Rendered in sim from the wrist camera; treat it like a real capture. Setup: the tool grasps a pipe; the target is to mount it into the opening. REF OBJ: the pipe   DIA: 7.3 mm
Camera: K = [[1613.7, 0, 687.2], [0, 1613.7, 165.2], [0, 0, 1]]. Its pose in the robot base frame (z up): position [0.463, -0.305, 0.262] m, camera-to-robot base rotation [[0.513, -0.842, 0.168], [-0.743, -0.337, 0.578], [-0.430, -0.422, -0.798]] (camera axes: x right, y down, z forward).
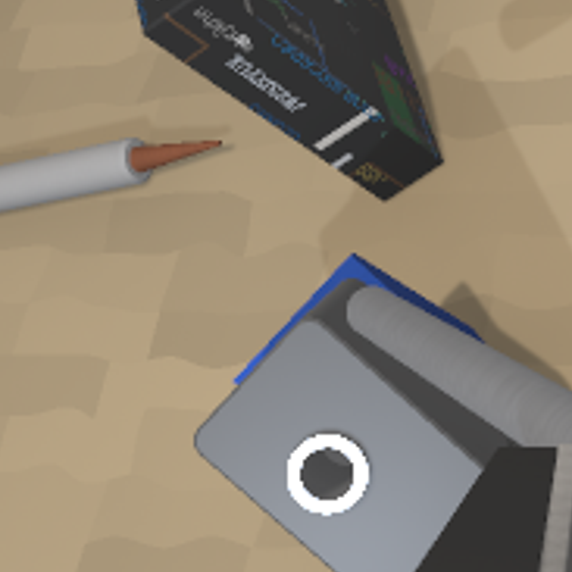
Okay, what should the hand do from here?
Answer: Swing the pipe's rear end 20 degrees left, pivoting on its tip. Shift the pipe 8 mm left and 26 mm down in the image. Then guide it straight in.

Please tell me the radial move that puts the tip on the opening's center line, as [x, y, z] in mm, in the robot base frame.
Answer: [-25.7, -2.7, -8.2]

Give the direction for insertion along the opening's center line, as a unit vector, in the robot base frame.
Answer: [0.17, 0.65, -0.74]

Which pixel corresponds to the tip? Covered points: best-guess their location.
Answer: [371, 310]

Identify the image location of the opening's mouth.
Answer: [327, 474]

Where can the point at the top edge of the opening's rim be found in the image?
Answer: [327, 447]

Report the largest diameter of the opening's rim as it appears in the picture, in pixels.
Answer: 55 px

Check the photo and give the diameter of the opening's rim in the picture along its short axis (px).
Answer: 53 px

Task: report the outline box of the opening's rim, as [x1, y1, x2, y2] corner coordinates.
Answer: [299, 447, 354, 501]

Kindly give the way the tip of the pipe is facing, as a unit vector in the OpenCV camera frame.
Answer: [-0.41, -0.06, 0.91]

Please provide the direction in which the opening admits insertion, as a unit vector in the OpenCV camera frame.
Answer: [-0.08, -0.05, 1.00]

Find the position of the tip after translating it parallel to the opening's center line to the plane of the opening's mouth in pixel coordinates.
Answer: [376, 304]

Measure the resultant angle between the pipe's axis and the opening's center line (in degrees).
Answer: 20 degrees
